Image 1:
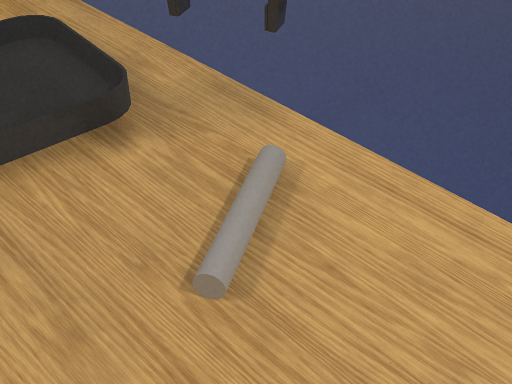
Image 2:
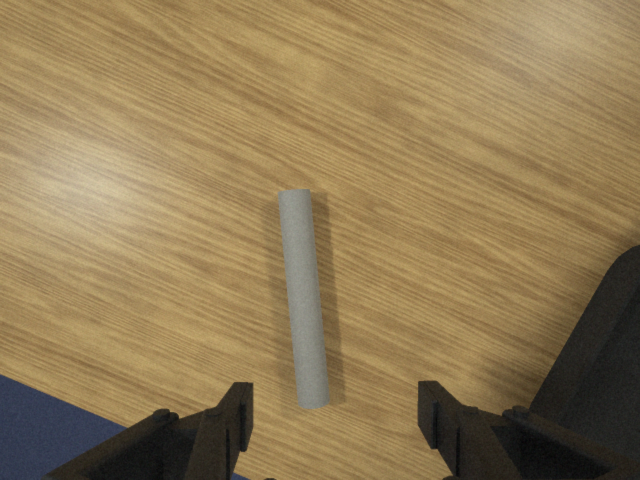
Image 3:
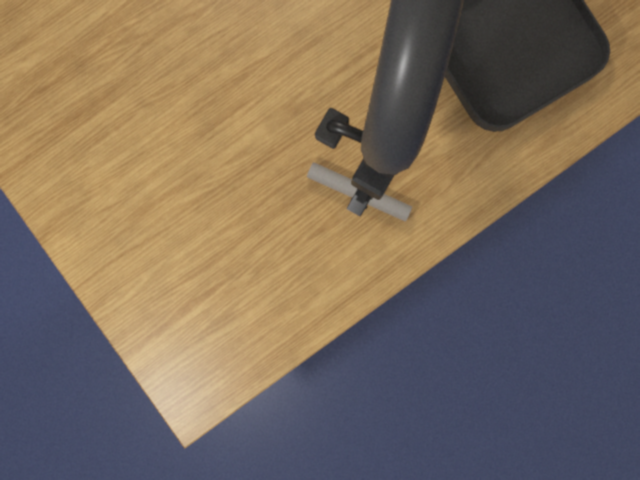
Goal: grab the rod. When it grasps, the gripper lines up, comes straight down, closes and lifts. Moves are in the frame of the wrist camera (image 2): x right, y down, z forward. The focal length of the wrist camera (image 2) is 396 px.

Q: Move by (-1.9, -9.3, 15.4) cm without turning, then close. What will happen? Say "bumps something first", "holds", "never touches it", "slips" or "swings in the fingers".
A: holds

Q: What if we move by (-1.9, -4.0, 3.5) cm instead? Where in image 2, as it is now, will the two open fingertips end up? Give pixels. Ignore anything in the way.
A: (223, 283) and (355, 283)

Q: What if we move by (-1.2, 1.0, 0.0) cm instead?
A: (221, 430) and (385, 429)

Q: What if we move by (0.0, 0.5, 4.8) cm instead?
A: (270, 372) and (393, 372)

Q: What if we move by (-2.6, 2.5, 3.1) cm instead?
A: (206, 430) and (342, 429)

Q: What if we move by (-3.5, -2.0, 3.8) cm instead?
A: (192, 325) and (322, 324)

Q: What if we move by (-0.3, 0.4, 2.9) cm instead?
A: (258, 385) and (394, 384)
